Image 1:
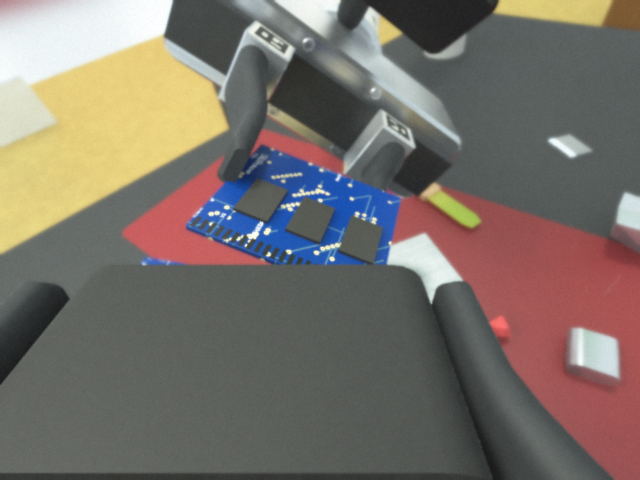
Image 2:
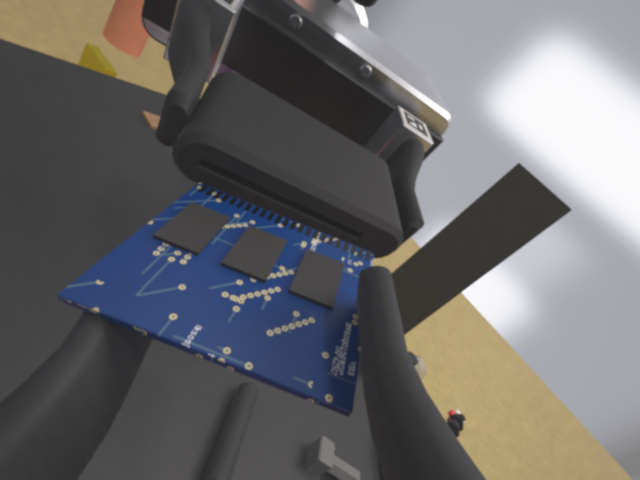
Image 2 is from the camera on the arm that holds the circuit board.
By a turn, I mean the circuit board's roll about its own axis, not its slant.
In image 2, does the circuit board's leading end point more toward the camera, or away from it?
away

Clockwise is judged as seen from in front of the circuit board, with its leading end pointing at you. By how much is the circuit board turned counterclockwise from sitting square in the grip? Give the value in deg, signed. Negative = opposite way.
19.0

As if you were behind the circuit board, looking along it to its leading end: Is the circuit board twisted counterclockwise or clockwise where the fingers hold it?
clockwise

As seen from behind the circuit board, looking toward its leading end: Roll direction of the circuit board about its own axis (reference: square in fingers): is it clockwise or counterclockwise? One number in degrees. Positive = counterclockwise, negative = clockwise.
-19.0
